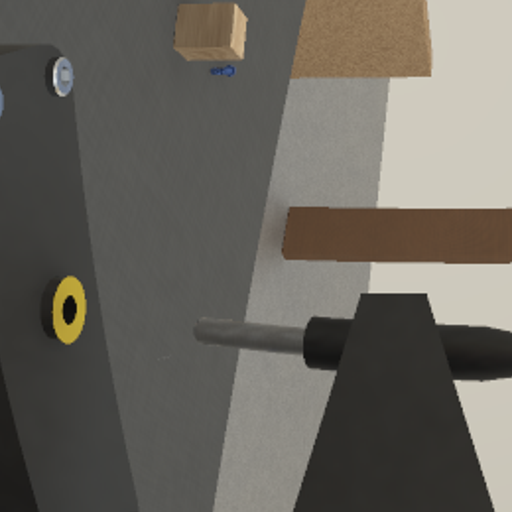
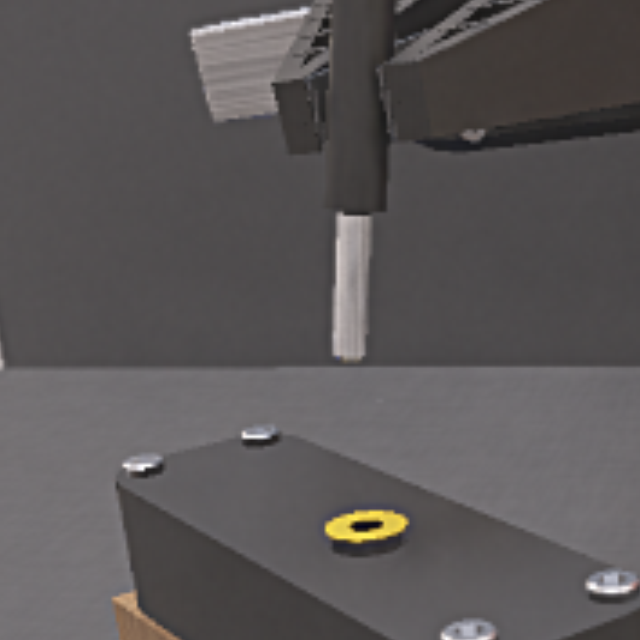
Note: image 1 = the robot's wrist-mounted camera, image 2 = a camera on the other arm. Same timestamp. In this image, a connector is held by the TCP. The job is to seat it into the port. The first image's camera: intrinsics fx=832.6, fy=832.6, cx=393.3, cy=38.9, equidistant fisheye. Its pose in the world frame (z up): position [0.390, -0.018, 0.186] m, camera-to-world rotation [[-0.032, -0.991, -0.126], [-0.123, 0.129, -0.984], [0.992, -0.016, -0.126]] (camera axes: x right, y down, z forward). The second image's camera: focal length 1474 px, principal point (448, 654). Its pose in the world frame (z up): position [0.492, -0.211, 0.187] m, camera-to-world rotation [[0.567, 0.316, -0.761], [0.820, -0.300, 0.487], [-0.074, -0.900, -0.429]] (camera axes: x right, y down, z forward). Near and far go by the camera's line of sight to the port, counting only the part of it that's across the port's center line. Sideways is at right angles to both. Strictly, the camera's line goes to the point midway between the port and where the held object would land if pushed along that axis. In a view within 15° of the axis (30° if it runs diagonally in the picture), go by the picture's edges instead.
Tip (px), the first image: (198, 330)
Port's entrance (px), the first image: (69, 310)
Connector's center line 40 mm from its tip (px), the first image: (470, 353)
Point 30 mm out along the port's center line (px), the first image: (252, 327)
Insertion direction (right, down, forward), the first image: [-0.99, 0.02, 0.13]
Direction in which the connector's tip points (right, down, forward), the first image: [-0.96, 0.04, 0.27]
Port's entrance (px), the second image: (366, 525)
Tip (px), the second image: (348, 358)
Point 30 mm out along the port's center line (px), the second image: (341, 294)
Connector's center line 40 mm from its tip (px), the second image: (363, 9)
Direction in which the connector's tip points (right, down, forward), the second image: [-0.07, 0.92, 0.38]
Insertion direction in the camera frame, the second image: [0.07, 0.90, 0.43]
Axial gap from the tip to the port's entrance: 21.8 mm
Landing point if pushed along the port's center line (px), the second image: (366, 522)
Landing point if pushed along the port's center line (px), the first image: (68, 316)

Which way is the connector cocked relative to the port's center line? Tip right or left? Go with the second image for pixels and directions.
Left

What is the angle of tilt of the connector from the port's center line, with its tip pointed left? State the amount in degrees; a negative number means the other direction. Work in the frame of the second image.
8

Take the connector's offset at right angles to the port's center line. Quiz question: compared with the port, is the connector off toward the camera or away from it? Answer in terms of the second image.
Away from it

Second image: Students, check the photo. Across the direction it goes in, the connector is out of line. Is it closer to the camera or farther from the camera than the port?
Farther

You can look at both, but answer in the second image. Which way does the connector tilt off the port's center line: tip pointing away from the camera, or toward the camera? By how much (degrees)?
Toward, 2 degrees
